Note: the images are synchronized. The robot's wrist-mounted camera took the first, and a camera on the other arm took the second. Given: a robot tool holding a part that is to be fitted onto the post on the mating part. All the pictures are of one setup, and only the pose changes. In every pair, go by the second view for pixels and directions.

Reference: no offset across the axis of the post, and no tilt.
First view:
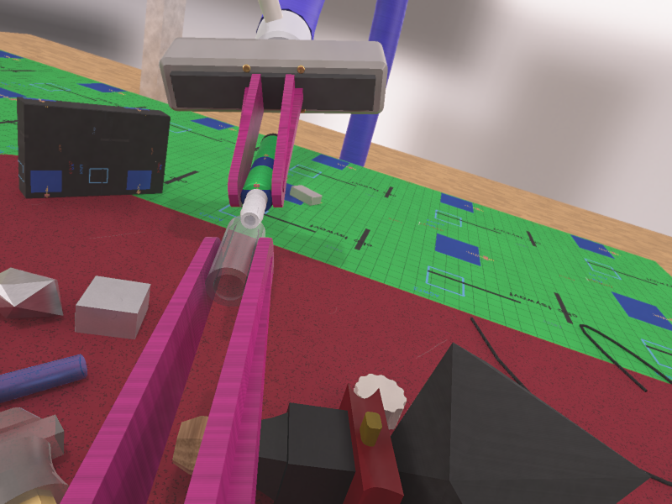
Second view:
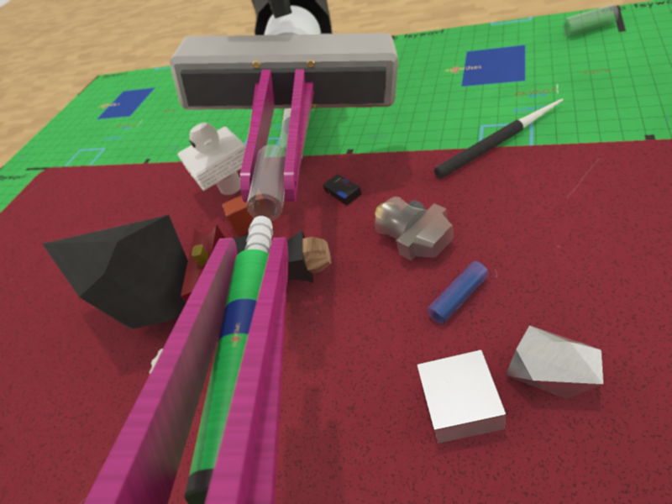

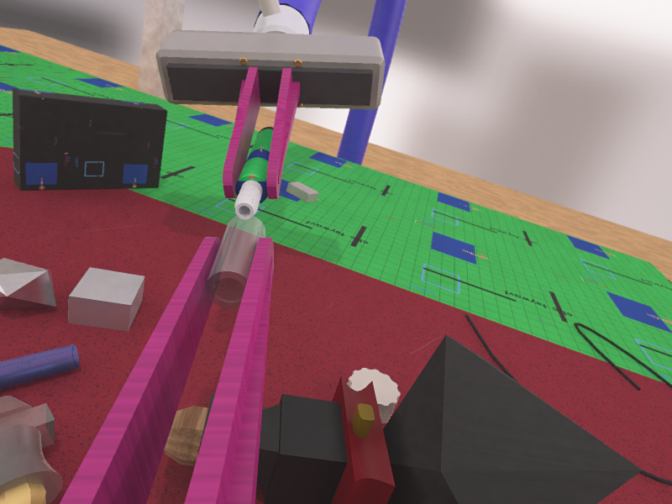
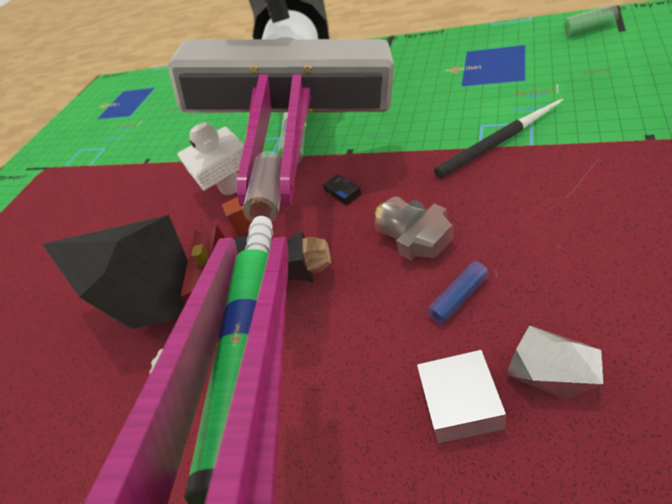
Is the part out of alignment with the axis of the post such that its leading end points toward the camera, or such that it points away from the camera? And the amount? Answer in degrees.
toward, 2 deg

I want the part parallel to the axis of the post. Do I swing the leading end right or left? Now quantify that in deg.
right, 1 deg

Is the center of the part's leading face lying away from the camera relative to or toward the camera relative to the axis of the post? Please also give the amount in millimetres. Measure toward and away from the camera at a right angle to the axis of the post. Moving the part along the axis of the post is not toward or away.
away, 4 mm
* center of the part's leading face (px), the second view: (260, 211)
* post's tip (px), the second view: (262, 223)
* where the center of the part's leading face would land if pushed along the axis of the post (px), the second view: (257, 229)

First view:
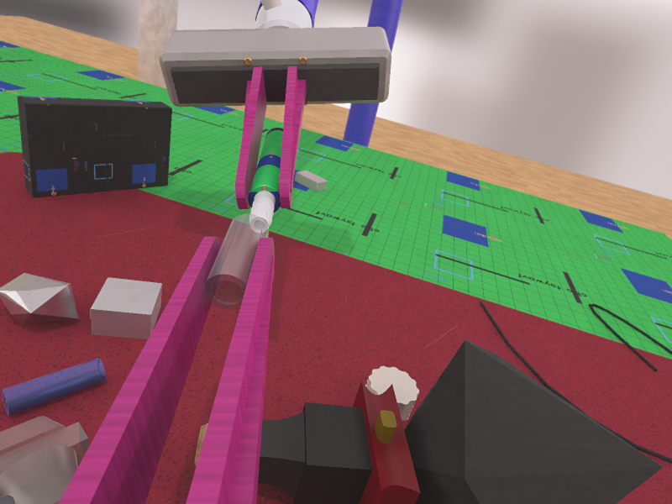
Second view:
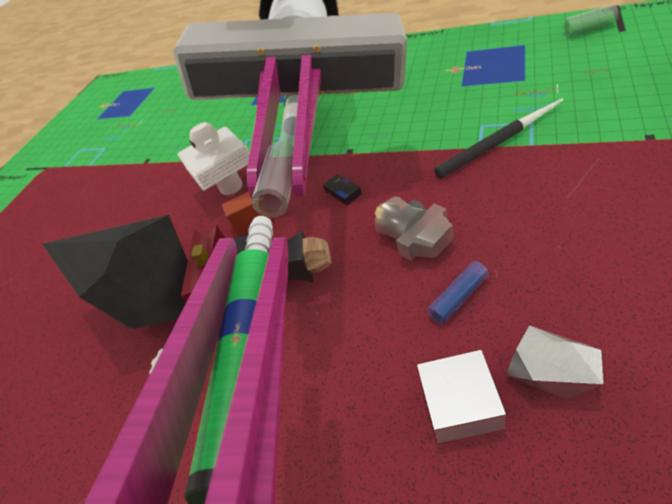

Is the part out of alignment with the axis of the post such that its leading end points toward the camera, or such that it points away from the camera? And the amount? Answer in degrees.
0 deg

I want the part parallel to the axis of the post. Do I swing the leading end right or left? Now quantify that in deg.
right, 4 deg

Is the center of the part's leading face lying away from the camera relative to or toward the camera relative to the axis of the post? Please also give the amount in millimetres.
toward, 4 mm
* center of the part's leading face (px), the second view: (269, 203)
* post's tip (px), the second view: (262, 223)
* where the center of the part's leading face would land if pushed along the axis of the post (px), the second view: (267, 217)

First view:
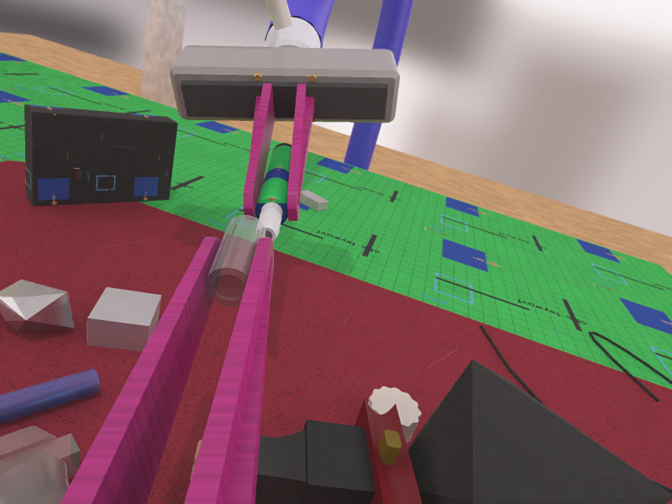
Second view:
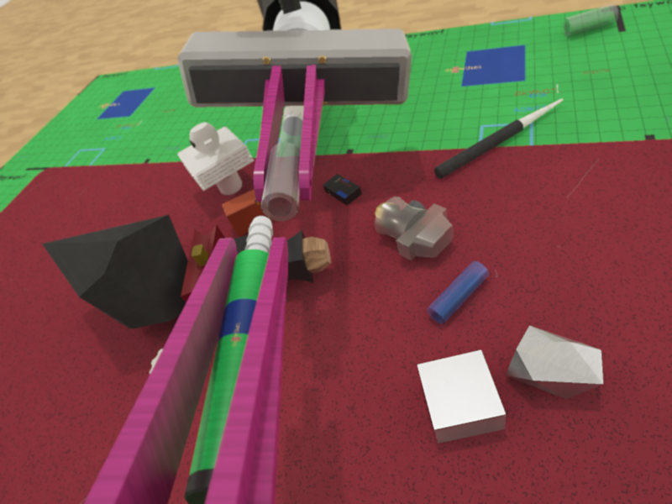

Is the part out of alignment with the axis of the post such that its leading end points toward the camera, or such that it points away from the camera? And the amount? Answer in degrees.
0 deg

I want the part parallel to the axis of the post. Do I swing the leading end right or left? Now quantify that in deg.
0 deg

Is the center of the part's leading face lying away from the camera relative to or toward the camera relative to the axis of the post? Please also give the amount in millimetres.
toward, 6 mm
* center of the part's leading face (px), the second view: (279, 207)
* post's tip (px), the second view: (262, 223)
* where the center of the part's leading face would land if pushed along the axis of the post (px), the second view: (278, 215)

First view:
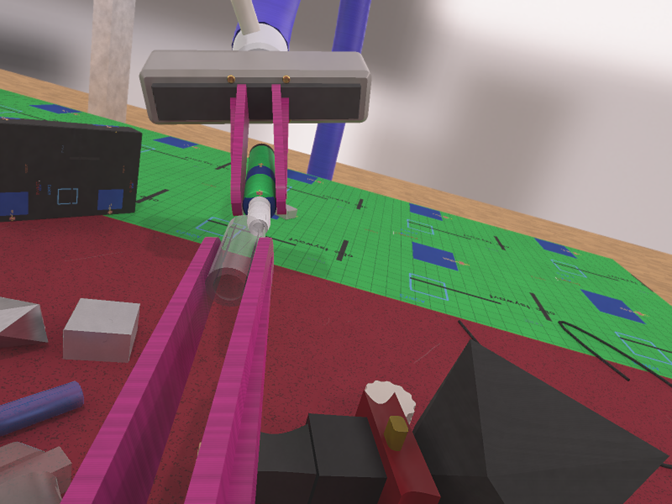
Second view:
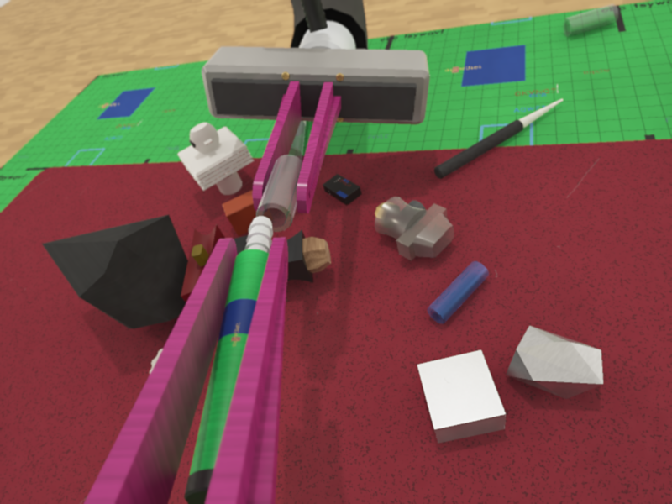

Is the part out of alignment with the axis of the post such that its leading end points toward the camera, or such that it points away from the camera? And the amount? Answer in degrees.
toward, 1 deg

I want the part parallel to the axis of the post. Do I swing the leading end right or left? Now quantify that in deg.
right, 6 deg

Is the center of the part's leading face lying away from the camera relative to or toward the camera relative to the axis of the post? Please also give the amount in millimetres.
toward, 1 mm
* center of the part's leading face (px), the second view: (274, 217)
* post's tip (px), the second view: (262, 223)
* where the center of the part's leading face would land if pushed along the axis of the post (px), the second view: (273, 223)
